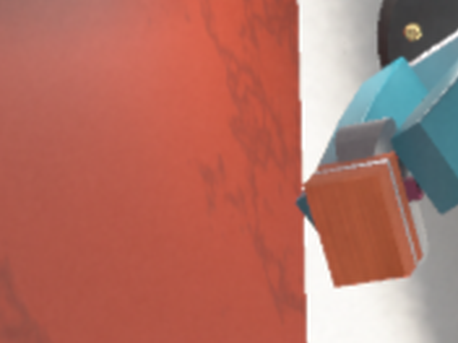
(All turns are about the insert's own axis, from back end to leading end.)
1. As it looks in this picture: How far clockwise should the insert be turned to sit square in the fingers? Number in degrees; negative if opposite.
-22

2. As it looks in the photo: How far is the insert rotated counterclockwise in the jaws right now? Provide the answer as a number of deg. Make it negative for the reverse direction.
-22

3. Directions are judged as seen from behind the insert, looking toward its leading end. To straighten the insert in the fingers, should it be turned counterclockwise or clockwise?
clockwise
